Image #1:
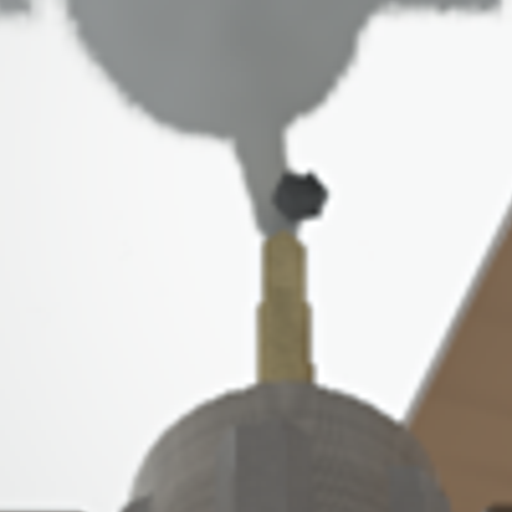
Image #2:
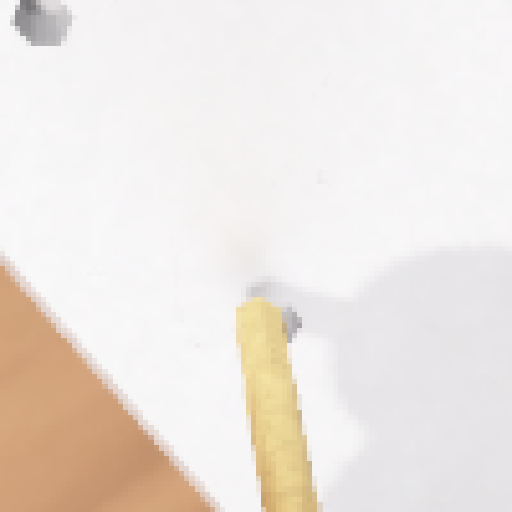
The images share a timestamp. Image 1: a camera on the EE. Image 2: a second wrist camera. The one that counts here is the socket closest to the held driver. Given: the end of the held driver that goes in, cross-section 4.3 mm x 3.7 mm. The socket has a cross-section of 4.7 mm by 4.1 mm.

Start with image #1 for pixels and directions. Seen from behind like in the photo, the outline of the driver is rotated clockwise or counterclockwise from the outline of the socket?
counterclockwise
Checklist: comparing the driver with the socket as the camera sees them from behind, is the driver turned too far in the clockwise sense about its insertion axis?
No
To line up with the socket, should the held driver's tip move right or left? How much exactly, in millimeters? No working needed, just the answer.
Right, 1 mm
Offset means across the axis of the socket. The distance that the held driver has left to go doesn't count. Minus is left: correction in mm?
1 mm
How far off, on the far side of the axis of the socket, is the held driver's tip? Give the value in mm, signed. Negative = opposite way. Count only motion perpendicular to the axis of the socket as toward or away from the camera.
3
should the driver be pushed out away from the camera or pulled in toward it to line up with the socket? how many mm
pulled in toward the camera, 3 mm
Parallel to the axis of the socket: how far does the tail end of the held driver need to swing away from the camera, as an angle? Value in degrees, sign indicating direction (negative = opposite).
0
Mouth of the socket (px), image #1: (302, 196)
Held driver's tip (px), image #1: (283, 255)
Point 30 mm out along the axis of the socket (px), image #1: (307, 379)
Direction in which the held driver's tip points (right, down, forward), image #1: [-0.04, -0.57, 0.82]
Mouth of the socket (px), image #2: (275, 325)
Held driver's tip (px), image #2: (256, 316)
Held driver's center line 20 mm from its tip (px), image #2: (283, 465)
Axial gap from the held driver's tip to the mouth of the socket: 3 mm
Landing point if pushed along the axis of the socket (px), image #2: (252, 295)
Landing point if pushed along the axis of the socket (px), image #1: (283, 237)
